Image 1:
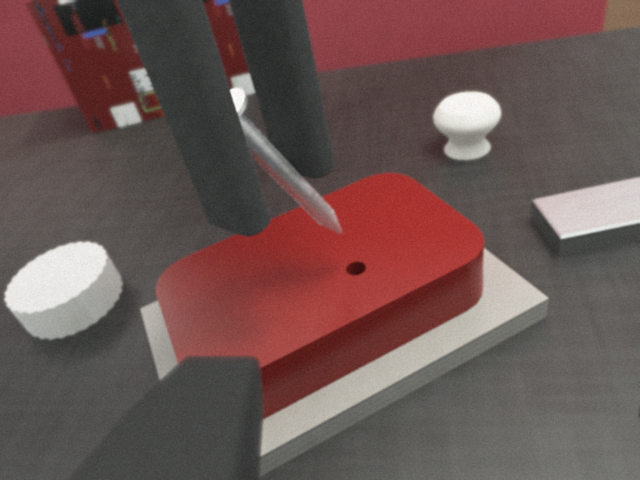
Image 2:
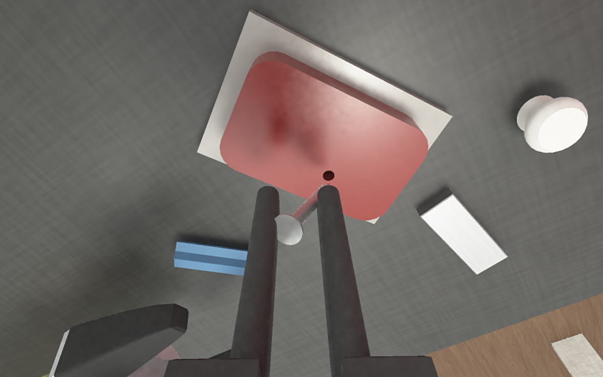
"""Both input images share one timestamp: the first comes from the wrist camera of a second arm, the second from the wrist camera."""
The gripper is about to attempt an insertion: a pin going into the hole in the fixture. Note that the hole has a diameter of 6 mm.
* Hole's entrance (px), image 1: [355, 268]
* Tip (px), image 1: [341, 232]
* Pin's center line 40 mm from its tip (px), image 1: [252, 140]
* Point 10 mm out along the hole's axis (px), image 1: [350, 242]
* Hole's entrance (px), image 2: [328, 175]
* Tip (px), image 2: [330, 183]
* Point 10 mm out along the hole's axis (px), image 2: [330, 185]
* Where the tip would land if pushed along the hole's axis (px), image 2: [328, 170]
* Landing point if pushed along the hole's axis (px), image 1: [348, 265]

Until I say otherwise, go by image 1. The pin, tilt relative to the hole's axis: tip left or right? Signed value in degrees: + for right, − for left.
22.3

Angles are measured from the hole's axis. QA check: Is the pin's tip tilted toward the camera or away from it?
The tip is tilted 10.9° away from the camera.

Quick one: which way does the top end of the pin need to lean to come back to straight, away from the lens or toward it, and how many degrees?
Away from the lens, 10.9°

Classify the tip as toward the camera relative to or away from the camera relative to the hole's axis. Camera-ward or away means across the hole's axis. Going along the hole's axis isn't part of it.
Away

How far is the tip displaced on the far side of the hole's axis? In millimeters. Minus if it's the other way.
1.9

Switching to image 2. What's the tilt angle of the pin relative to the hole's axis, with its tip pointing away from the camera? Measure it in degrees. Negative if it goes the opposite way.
13.7
